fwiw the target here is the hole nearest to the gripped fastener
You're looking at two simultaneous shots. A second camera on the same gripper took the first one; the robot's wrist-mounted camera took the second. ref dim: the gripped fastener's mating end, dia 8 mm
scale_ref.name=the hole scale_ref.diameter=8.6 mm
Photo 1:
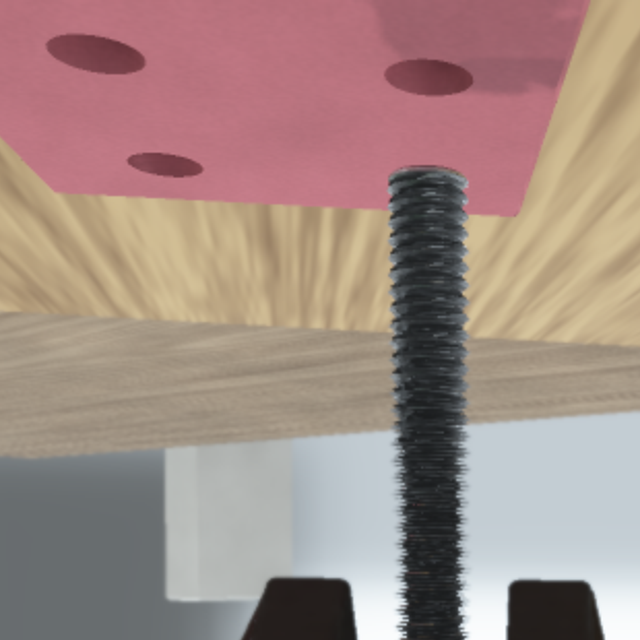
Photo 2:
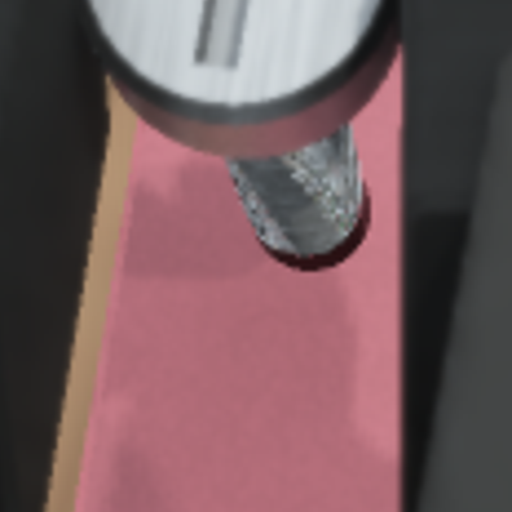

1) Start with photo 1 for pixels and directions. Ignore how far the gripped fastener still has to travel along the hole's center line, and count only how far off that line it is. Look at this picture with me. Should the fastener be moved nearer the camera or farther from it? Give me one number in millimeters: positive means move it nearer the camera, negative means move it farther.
-1.0 mm

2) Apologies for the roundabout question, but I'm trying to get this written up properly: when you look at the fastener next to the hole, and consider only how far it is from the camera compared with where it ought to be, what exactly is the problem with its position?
It's too close to the camera

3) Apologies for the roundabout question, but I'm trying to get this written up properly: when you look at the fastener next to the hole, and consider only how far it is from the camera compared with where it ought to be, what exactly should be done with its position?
Move it farther from the camera
